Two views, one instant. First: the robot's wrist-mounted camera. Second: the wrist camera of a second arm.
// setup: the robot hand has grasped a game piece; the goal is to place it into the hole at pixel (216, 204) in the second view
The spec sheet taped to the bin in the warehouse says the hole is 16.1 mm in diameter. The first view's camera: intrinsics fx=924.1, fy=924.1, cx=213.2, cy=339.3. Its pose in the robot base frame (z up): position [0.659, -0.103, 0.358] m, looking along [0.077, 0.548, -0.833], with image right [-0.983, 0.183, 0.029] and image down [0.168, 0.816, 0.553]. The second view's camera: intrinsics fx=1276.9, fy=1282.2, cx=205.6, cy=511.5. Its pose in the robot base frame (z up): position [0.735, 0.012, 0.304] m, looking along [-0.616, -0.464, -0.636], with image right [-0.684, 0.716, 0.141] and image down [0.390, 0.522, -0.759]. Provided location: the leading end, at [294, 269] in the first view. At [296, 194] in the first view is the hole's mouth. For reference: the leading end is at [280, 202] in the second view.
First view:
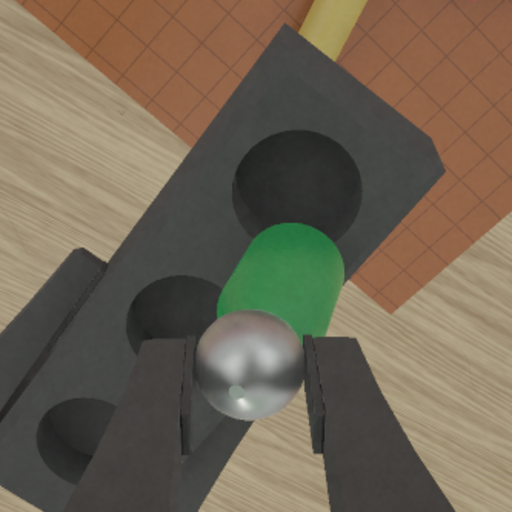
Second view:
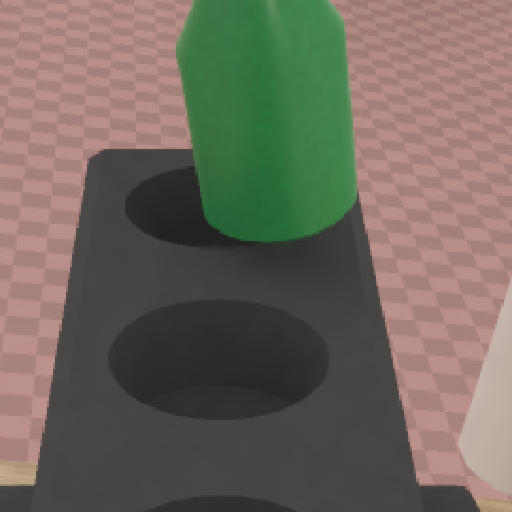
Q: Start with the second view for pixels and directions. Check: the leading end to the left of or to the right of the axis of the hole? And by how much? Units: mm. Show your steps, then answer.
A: Leading end at [280, 202], hole at [216, 204]
Gap along the axis ≈ 3.6 mm
Pushed straight in, it lands at [278, 242]
Its miss has a component of 62.5 px to the right
Scale that way ≈ 11.7 px/mm
Offset = 62.5 / 11.7 = 5.3 mm
Answer: Right, 5.3 mm
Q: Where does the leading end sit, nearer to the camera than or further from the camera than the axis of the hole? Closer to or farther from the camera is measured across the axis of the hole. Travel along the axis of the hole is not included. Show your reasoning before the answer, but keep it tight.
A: The second view: leading end at [280, 202], hole at [216, 204]
The first view: leading end at [294, 269], hole at [296, 194]
Let g be the gap along the axis, d the offset away from the second view's camera, and s the offset to the right in the second view
s ≈ 5.3 mm
In the second view it looks 0.2 mm out along the axis: 0.9 g + 0.44 d - 0.01 s = 0.2
In the first view it looks 9.3 mm out along the axis: 0.33 g - 0.72 d + 0.6 s = 9.3
Solving: g = 3.6 mm, d = -6.8 mm
Answer: Nearer
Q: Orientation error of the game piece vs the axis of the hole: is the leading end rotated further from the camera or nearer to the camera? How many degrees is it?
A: Further, 6 degrees
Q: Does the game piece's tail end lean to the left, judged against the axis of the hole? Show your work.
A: Leading end at [280, 202]
10 mm back along its center line: [266, 87]
If it were straight, that would be at [285, 81]
The difference has a component of 19.0 px to the left
At about 13.11 px/mm, that's 19.0 / 13.11 = 1.4 mm
Its tail end leans asin(1.4 / 10) = 8° that way, so its leading end points to the right
Answer: Yes
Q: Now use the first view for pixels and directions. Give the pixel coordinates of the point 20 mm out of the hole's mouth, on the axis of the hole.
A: [296, 258]
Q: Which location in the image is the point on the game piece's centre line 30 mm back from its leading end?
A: [238, 389]
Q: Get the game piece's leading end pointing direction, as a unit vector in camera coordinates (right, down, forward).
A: [0.26, -0.45, 0.85]
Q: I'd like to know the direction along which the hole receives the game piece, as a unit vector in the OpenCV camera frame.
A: [0.08, -0.48, 0.88]
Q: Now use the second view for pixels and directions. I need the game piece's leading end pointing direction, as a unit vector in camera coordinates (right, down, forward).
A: [0.15, 0.70, 0.70]
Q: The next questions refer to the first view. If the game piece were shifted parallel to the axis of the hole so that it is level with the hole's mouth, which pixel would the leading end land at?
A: [294, 257]
